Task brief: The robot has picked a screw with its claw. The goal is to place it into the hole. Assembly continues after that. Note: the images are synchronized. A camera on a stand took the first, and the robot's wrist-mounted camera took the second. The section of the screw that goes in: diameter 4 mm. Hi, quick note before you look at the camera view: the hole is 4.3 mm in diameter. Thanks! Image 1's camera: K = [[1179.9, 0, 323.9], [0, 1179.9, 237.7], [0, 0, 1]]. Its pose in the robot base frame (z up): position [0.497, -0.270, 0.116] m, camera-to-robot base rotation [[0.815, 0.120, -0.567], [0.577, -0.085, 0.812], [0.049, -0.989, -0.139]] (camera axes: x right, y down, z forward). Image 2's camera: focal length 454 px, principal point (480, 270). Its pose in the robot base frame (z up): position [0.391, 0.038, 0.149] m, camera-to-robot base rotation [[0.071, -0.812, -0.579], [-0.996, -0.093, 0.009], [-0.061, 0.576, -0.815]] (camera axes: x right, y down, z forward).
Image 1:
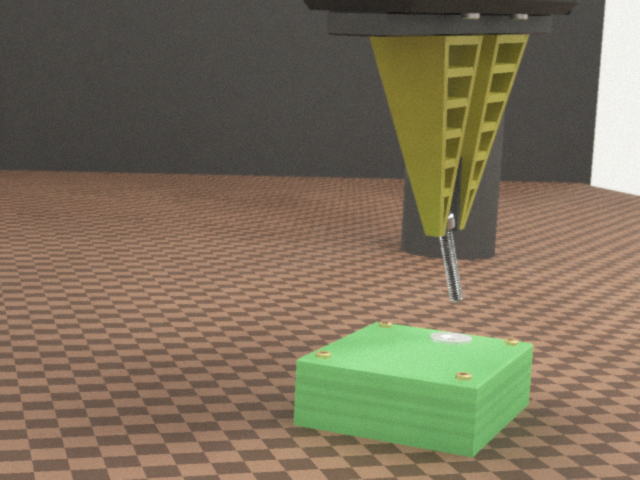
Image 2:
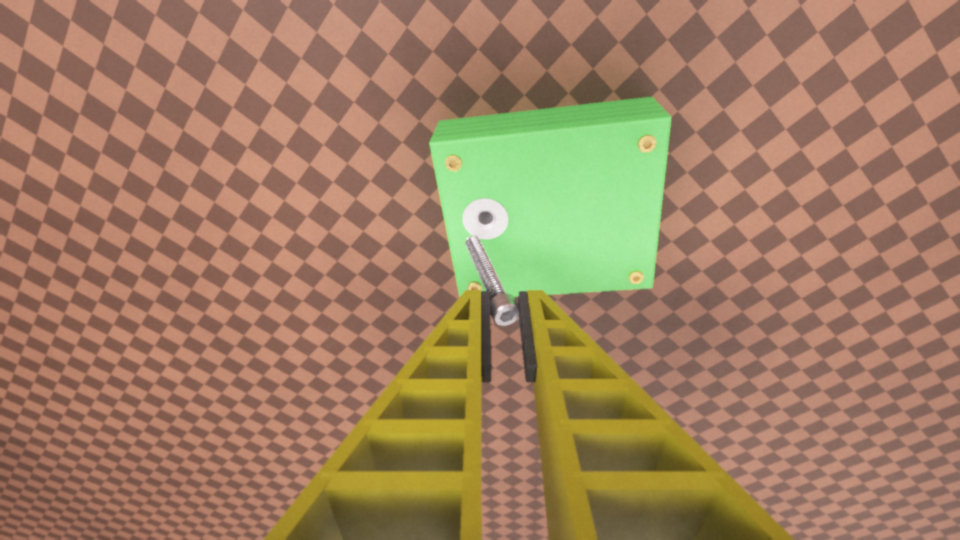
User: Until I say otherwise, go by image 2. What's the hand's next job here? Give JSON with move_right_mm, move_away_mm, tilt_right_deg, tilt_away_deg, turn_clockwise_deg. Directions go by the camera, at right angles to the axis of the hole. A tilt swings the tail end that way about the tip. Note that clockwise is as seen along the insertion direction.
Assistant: {"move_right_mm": 2.8, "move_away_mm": -0.6, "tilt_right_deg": -20, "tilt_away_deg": -2, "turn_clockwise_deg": 0}
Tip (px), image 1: (456, 299)
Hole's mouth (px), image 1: (450, 337)
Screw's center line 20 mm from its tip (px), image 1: (446, 239)
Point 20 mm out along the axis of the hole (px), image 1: (455, 271)
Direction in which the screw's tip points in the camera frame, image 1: [0.19, 0.91, 0.38]
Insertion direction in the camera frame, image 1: [-0.05, 0.99, 0.14]
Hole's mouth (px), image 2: (485, 219)
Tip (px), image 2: (472, 241)
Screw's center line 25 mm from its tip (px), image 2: (502, 306)
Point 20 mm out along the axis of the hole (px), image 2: (481, 260)
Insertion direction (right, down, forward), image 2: [0.06, -0.58, 0.82]
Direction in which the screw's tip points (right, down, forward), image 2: [-0.28, -0.61, 0.74]
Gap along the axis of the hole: 11 mm
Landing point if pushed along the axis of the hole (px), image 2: (475, 220)
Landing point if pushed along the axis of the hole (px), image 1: (454, 335)
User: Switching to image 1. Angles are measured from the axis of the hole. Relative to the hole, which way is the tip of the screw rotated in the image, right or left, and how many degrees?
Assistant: Right, 12 degrees
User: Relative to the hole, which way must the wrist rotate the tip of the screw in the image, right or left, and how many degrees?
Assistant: Left, 12 degrees
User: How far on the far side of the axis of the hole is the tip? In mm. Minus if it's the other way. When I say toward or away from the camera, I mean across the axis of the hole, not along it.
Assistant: 3
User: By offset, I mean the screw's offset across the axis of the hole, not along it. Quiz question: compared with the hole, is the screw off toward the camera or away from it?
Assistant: Away from it
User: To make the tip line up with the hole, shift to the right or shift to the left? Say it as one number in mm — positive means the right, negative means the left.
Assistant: -1
